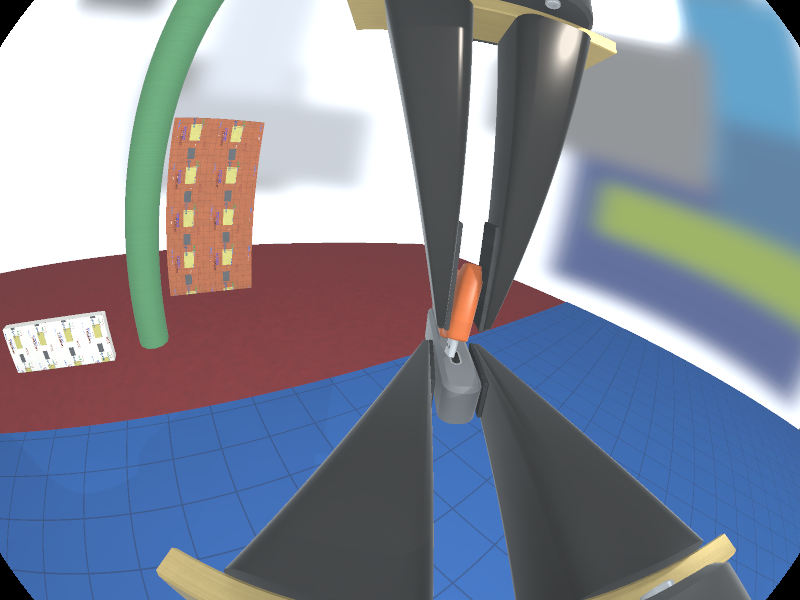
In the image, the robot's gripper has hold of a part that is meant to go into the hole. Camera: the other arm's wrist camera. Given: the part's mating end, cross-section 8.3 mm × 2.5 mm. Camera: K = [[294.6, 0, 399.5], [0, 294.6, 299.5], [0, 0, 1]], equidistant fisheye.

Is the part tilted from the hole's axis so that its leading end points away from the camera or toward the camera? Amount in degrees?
19 deg toward
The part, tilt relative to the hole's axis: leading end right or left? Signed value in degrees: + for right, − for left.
-6
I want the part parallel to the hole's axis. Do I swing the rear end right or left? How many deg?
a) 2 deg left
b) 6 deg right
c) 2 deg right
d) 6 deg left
d
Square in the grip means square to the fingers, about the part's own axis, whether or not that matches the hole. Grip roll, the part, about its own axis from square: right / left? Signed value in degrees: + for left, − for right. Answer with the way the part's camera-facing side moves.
-2
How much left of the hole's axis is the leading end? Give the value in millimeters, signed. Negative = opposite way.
2.4
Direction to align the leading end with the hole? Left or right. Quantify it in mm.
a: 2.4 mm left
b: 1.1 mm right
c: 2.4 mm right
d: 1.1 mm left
c
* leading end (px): (448, 354)
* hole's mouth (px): (454, 357)
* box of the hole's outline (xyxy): [449, 351, 460, 363]
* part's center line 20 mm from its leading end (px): (462, 303)
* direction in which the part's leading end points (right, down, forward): [-0.24, 0.97, 0.06]
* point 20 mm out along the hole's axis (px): (463, 309)
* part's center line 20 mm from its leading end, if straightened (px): (456, 305)
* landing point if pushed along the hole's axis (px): (448, 358)
